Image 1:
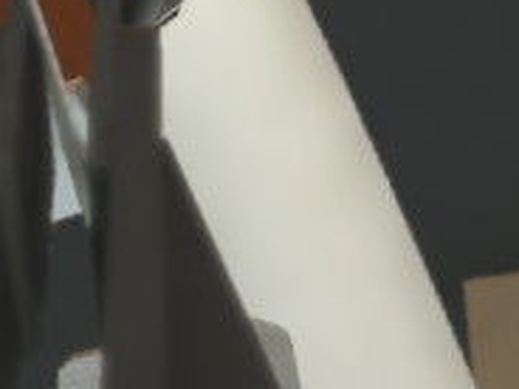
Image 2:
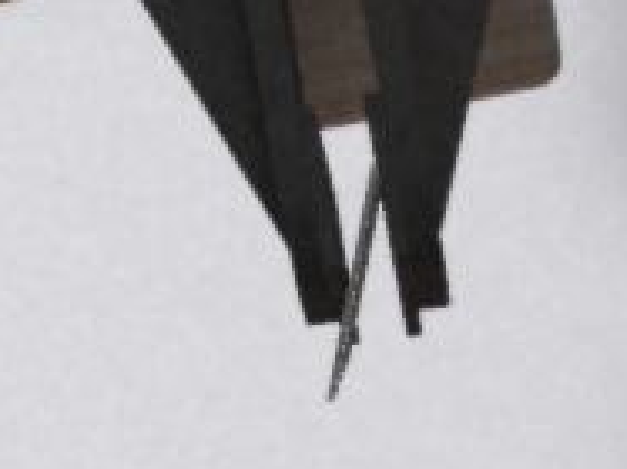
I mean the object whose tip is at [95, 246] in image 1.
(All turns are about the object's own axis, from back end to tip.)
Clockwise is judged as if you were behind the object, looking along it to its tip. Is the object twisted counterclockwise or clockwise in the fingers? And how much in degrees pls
Counterclockwise, 19°
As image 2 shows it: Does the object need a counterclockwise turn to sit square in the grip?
Yes
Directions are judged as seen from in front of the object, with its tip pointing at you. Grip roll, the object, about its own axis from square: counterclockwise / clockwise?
Clockwise
